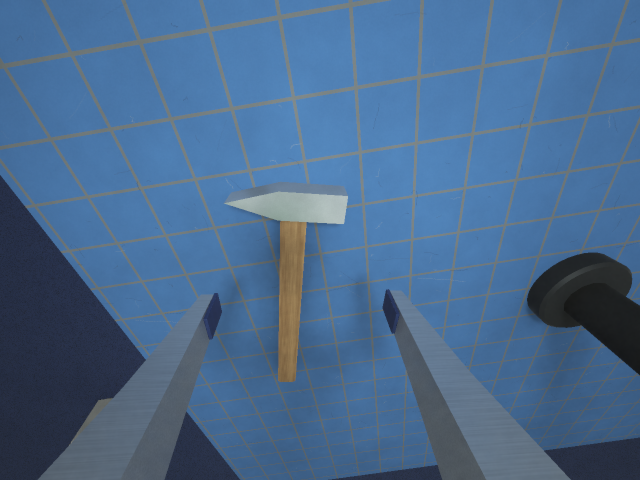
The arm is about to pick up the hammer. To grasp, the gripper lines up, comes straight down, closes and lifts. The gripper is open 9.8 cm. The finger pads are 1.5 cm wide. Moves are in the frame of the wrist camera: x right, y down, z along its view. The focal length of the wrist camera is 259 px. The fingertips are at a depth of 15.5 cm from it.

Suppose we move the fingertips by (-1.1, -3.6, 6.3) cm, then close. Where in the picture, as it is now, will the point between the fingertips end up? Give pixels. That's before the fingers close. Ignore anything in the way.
(294, 239)

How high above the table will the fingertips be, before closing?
1.4 cm

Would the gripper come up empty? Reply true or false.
false
